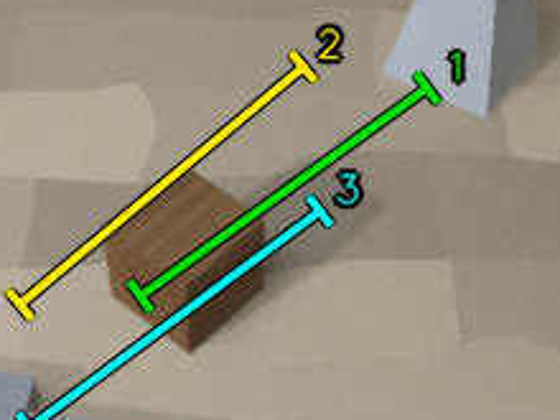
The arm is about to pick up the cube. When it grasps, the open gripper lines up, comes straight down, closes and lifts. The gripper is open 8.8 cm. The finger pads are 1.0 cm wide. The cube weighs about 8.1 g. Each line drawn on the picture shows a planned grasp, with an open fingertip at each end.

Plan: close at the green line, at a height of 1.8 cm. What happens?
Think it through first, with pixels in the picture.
Open fingertips: [140, 296] and [427, 88]
Way in: clear.
The fingers overlap it by 0.6 cm from their tips.
Width at the pads: 2.4 cm
Once gripped, the pads press on it head-on.
Weight: about 8.1 g
Center of mass: [185, 258], 0.5 cm horizontally from the middle of where it's gripped
The pads can hold that.
Answer: It's held firmly, and lifts cleanly.
